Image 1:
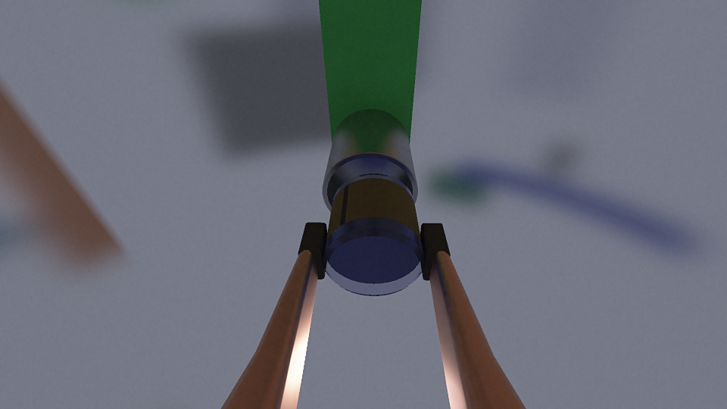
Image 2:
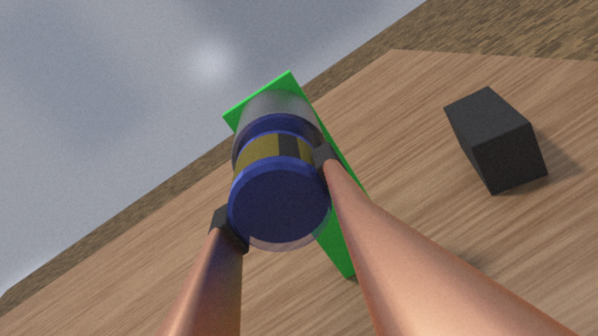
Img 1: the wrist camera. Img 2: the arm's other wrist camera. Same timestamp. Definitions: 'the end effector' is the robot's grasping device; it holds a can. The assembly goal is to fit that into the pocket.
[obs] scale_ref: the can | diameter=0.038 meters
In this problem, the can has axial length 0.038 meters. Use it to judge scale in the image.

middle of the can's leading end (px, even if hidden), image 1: (373, 205)
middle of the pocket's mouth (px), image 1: (369, 194)
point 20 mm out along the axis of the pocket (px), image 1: (369, 222)
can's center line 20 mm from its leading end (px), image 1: (373, 235)
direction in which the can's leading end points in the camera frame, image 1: [0.02, -0.62, 0.78]
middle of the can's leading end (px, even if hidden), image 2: (278, 168)
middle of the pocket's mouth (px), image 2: (280, 159)
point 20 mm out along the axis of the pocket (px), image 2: (282, 178)
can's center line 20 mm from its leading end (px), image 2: (279, 189)
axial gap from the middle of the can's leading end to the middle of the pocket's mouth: 8.1 mm
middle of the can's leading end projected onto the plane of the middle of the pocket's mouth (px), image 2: (277, 161)
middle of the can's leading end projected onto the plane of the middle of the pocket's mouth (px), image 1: (373, 194)
